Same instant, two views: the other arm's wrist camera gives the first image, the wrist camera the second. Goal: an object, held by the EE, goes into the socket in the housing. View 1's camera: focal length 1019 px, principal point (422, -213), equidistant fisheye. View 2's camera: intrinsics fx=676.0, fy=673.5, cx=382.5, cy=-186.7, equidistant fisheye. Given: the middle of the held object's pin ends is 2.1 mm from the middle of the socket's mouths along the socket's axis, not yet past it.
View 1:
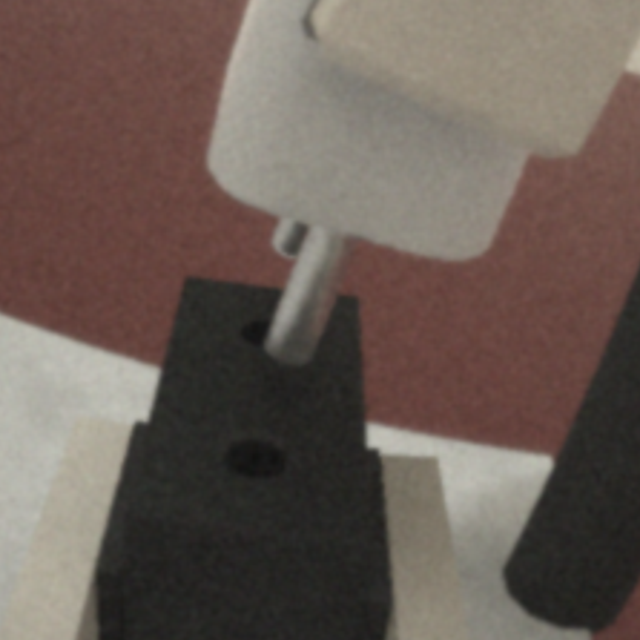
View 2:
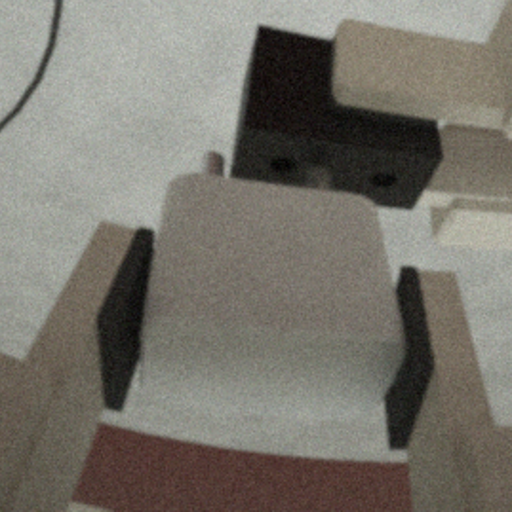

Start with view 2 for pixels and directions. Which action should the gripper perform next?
Tilt the object's tail end 4° left and 11° away from the camera, pivoting on its tip. Move the object 12.3 mm right and 4.0 mm away from the camera. Then push it straight in.

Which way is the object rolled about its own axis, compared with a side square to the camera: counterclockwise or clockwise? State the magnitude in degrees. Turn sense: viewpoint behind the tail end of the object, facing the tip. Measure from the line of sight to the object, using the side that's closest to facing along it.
9° clockwise

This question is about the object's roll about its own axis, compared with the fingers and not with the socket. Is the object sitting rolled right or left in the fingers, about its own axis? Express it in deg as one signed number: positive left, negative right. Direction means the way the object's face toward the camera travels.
-5
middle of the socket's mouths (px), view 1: (262, 388)
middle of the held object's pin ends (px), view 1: (288, 297)
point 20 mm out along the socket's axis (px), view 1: (282, 189)
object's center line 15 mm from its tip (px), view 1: (336, 170)
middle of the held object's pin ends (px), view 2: (266, 166)
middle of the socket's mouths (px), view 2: (333, 175)
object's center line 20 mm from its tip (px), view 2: (266, 246)
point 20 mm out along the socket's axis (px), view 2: (334, 265)
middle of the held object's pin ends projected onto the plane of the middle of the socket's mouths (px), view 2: (266, 158)
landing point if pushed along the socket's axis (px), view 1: (286, 315)
